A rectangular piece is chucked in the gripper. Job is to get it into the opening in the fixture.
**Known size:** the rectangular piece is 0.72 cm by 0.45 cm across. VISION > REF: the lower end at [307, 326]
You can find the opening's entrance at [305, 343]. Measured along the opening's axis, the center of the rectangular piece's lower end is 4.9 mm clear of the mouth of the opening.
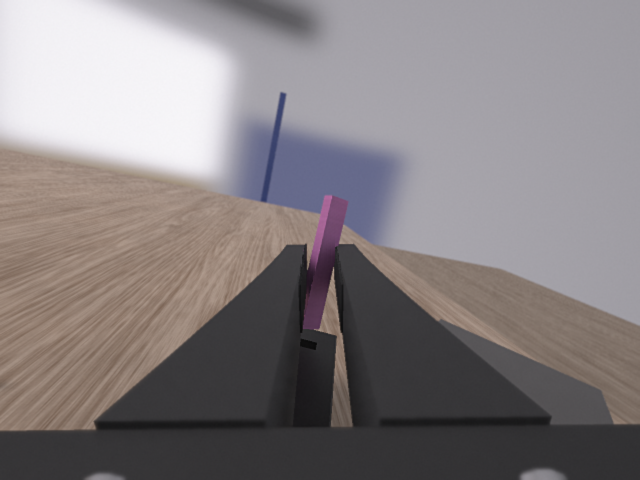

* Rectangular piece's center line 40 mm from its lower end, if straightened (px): [334, 209]
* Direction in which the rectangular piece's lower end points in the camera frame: [-0.22, 0.97, -0.02]
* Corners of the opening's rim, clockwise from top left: [296, 337], [317, 342], [315, 350], [293, 344]
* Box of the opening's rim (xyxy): [293, 337, 317, 350]
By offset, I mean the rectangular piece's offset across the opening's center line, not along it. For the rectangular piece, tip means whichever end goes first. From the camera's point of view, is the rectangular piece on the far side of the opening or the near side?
The far side
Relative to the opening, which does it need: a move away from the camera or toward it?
toward
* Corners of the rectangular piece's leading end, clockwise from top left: [294, 324], [312, 324], [319, 329], [301, 329]
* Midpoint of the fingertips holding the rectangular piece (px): [320, 261]
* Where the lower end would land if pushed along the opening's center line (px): [304, 340]
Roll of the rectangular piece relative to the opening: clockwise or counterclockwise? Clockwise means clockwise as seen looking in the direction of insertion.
Counterclockwise
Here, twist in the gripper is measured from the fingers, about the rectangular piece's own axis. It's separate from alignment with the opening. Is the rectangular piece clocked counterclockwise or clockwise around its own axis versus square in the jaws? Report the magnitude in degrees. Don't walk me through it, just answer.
Counterclockwise, 34 deg
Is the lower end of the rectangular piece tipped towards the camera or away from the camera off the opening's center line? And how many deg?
Towards, 12 deg
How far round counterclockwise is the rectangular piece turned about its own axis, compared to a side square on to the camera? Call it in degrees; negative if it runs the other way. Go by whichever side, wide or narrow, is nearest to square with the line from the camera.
35
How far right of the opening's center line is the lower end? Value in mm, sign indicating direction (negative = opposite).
-0.7
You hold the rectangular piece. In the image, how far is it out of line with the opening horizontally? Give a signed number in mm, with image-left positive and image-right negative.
+0.7 mm
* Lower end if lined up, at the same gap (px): [308, 330]
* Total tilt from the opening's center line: 12 deg
